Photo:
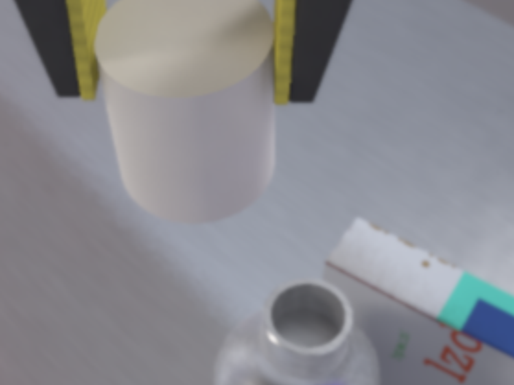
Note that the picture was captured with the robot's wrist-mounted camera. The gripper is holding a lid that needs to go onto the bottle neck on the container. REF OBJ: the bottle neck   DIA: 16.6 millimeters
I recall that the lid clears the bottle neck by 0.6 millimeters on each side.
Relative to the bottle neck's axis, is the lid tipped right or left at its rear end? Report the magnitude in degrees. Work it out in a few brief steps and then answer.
Lower end at [197, 162]
20 mm back along its center line: [186, 58]
If it were straight, that would be at [194, 54]
The difference has a component of 7.5 px left
At about 8.11 px/mm, that's 7.5 / 8.11 = 0.9 mm
Its rear end leans asin(0.9 / 20) = 3° that way, so its lower end points right
Final answer: 3° left

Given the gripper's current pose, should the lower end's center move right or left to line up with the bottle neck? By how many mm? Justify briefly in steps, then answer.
Lower end at [197, 162], bottle neck at [308, 315]
Gap along the axis ≈ 42.0 mm
Pushed straight on, it lands at [202, 316]
Its miss has a component of 105.8 px left
Scale that way ≈ 5.58 px/mm
Offset = 105.8 / 5.58 = 19.0 mm
Final answer: 19.0 mm right

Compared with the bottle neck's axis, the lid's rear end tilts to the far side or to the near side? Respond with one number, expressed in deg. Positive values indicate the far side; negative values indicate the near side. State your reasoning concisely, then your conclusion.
If it were straight, the lid would be seen about 41° from end-on
It's seen about 40° from end-on
Its rear end leans 41 - 40 = 1° to the near side, so its lower end points to the far side
Final answer: -1
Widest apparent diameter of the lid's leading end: 153 px
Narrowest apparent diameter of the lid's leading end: 117 px
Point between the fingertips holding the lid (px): [187, 68]
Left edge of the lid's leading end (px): [122, 159]
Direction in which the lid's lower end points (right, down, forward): [0.06, 0.71, 0.70]
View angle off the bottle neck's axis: 31°
